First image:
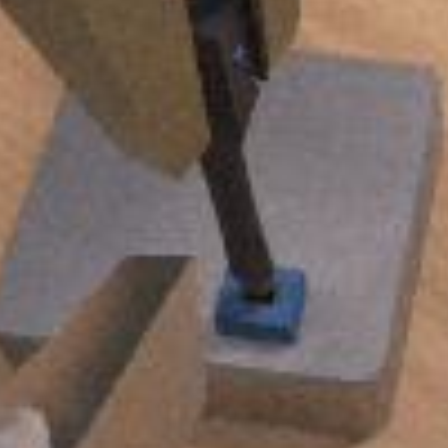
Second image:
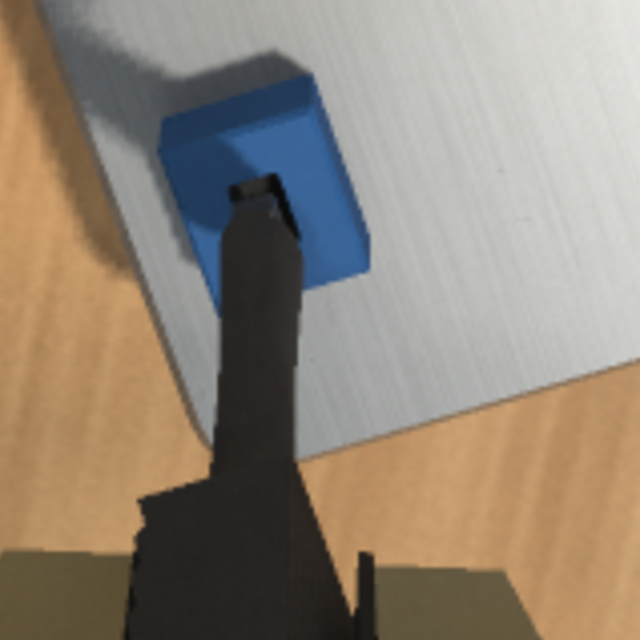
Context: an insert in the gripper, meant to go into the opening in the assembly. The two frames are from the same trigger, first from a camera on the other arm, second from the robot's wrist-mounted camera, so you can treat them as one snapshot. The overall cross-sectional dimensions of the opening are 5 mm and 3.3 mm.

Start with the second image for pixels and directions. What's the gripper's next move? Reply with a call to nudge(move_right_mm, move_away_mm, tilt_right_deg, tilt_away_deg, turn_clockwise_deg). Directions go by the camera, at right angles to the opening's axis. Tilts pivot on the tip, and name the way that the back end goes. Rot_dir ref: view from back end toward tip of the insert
nudge(0.0, 0.0, 0, 0, 0)
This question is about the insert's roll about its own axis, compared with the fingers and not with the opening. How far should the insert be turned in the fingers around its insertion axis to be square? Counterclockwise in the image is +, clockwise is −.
-20.7°
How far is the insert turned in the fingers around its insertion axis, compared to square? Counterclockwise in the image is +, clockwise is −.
20.7°
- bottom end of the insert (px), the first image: (256, 286)
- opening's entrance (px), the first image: (258, 292)
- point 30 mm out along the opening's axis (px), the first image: (226, 176)
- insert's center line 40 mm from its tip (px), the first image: (210, 117)
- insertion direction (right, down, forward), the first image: [0.01, 0.46, 0.89]
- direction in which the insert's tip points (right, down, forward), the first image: [0.01, 0.46, 0.89]
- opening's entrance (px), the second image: (264, 214)
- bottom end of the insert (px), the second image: (263, 227)
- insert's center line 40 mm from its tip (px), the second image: (250, 551)
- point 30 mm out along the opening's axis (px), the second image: (254, 441)
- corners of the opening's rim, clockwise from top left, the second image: (226, 187), (277, 172), (301, 241), (251, 256)
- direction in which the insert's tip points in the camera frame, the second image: [0.02, -0.25, 0.97]
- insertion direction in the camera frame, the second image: [0.02, -0.25, 0.97]
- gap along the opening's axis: 2.0 mm
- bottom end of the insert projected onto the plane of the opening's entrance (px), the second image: (263, 214)
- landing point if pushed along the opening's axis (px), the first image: (258, 293)
